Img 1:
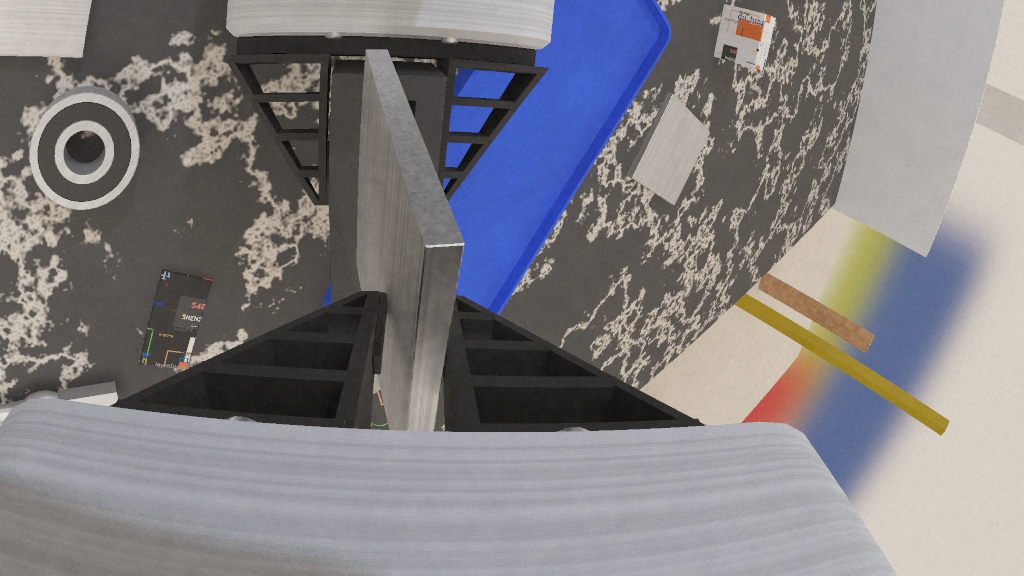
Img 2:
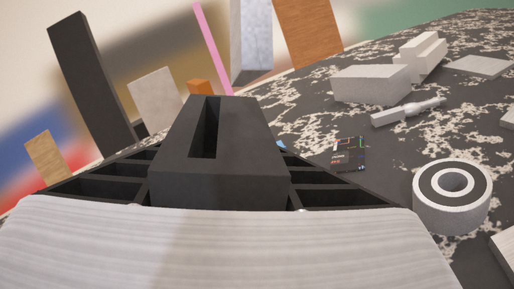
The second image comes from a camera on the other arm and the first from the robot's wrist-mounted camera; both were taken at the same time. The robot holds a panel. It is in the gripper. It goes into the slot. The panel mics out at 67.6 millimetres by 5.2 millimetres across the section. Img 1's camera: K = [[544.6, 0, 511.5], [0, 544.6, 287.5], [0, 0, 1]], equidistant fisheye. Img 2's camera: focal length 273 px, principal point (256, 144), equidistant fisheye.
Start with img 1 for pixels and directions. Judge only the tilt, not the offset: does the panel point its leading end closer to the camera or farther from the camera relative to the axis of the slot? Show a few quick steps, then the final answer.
If it were straight, the panel would be seen about 18° from end-on
It's seen about 32° from end-on
Its rear end leans 32 - 18 = 14° farther from the camera, so its leading end points closer to the camera
Final answer: Closer
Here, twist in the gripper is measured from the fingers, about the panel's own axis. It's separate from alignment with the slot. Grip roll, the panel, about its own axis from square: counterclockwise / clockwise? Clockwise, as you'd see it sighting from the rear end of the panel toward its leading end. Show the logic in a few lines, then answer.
Across its leading end, its midline runs from (358, 168) to (377, 168)
Square in the fingers, that would run from (358, 169) to (377, 167)
So it's rolled about 2° clockwise
Final answer: Clockwise
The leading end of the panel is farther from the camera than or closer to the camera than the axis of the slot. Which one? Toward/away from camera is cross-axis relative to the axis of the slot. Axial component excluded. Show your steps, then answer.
Img 1: leading end at (368, 168), slot at (397, 209)
Img 2: leading end at (243, 82), slot at (209, 117)
Let g be the gap along the axis, d the offset away from img 1's camera, and s the offset to the right in img 1
s ≈ -6.4 mm
In img 1 it looks -12.7 mm out along the axis: 0.39 g + 0.92 d + 0.04 s = -12.7
In img 2 it looks 10.5 mm out along the axis: 0.96 g + 0.29 d - 0.04 s = 10.5
Solving: g = 16.9 mm, d = -20.7 mm
Final answer: Closer
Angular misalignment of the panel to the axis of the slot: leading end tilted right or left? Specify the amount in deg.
3° left
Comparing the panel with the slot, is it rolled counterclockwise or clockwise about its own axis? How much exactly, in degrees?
0°
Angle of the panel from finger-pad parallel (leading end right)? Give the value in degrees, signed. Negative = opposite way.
-13
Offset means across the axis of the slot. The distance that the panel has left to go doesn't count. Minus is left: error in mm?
-6.4 mm
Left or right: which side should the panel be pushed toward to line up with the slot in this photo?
right
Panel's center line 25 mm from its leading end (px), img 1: (380, 223)
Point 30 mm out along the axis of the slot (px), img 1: (406, 253)
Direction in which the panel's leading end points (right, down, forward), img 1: [-0.32, -0.68, 0.66]
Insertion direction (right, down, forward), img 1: [-0.27, -0.51, 0.82]
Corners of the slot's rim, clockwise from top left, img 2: (206, 96), (220, 96), (215, 158), (187, 157)
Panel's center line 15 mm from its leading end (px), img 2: (242, 31)
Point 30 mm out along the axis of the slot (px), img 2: (214, 34)
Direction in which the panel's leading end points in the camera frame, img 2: [0.02, 0.98, 0.17]
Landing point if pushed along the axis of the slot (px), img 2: (238, 137)
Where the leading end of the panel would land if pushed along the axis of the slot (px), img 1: (366, 150)
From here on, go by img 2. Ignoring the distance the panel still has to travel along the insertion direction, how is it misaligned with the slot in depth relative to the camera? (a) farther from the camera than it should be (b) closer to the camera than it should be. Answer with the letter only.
b
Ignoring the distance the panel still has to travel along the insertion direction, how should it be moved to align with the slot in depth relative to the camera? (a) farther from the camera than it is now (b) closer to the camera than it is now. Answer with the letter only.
a
